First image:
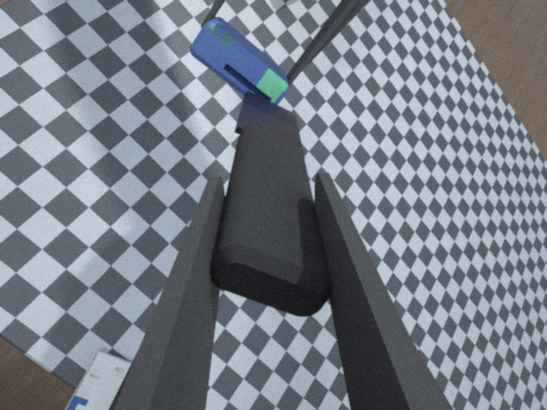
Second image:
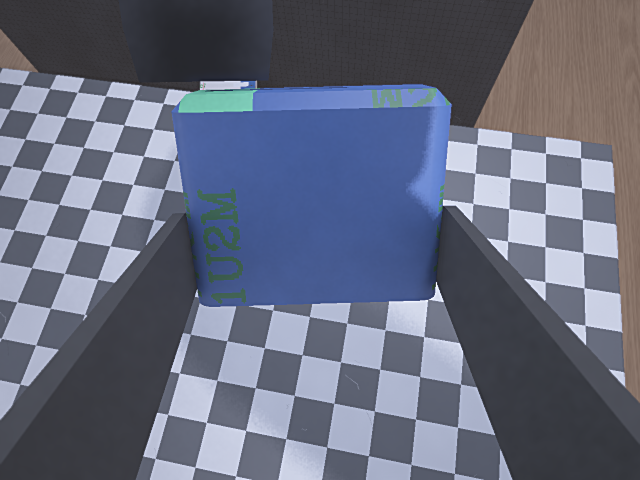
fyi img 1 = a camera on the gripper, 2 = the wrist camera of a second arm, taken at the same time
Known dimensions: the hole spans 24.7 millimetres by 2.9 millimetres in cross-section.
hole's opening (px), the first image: [248, 84]
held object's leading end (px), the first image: [269, 102]
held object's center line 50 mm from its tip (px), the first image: [270, 139]
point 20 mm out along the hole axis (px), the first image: [246, 95]
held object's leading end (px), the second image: [205, 81]
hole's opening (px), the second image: [277, 89]
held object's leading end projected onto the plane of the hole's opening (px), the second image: [206, 90]
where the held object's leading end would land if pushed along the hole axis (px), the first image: [269, 101]
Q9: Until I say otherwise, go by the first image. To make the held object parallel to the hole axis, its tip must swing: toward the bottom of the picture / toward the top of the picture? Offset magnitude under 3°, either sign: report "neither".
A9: neither
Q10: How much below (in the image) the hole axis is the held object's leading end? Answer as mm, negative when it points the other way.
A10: 7.6
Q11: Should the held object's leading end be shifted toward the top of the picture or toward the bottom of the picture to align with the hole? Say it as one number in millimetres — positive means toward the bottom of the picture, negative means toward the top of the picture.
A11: -7.6
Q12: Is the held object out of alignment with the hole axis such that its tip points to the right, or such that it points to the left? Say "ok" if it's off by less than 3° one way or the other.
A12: ok
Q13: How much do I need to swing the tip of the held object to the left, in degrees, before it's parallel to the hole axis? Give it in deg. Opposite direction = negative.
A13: 1
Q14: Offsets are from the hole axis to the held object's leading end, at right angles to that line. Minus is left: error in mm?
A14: 9.5 mm
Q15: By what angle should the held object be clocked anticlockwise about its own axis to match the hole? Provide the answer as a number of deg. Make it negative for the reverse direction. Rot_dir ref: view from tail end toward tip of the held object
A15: -12
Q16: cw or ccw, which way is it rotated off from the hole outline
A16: ccw
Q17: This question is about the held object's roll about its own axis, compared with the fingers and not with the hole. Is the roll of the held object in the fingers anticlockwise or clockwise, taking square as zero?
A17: clockwise
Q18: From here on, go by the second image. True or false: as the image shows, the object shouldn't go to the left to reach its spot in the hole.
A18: True
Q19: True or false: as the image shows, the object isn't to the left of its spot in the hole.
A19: False
